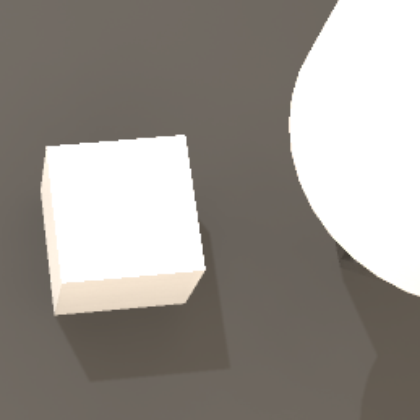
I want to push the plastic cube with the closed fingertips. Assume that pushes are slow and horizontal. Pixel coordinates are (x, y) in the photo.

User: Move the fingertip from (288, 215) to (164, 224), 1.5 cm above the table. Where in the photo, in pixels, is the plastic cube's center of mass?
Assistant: (117, 227)

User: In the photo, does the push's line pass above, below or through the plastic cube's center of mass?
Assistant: Through it

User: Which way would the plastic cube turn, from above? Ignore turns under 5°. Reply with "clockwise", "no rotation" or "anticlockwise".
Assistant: no rotation
